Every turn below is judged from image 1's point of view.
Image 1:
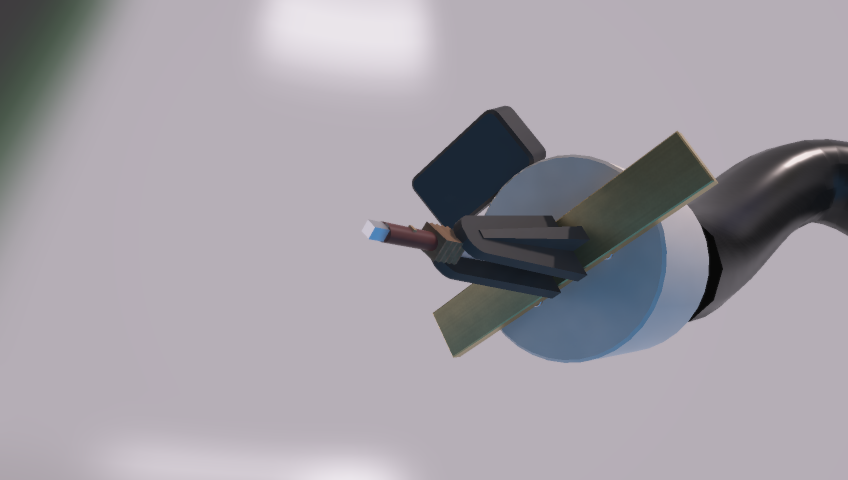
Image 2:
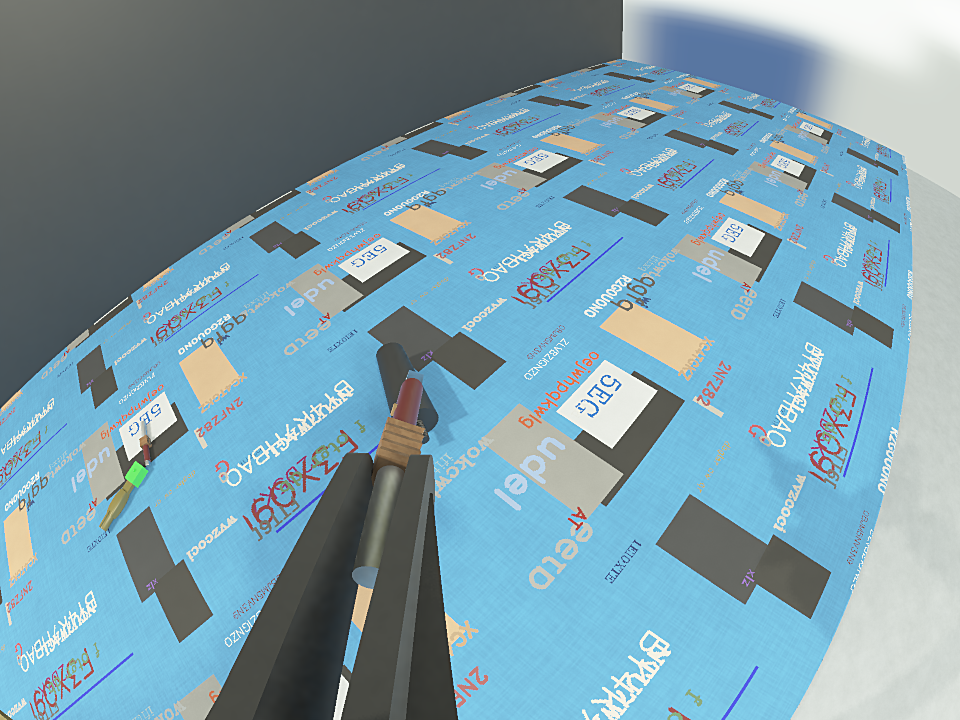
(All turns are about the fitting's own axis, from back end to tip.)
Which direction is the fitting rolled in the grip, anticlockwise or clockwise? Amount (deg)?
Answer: Anticlockwise, 21°
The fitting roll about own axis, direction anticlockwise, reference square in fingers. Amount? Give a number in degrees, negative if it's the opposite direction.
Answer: 21
